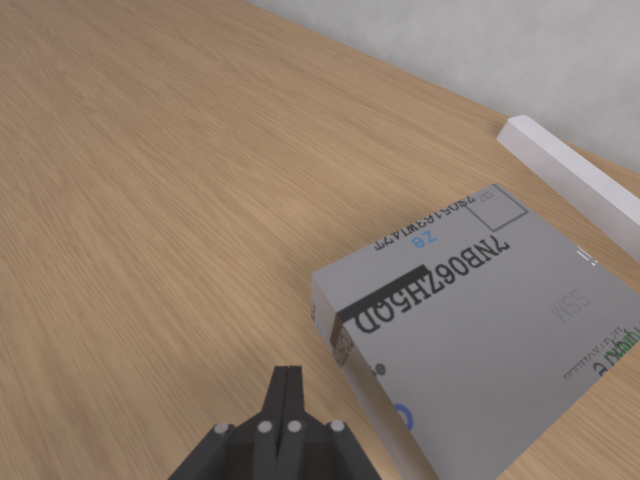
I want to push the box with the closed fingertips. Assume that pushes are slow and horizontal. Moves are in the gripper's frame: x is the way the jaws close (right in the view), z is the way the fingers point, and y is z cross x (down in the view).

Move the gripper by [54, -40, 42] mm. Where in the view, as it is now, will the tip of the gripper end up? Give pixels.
[382, 276]

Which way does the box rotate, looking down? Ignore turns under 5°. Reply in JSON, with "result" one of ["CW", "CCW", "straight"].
{"result": "CW"}

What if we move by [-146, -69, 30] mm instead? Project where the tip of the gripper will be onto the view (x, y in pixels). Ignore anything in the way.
[10, 231]

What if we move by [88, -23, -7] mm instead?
[479, 346]
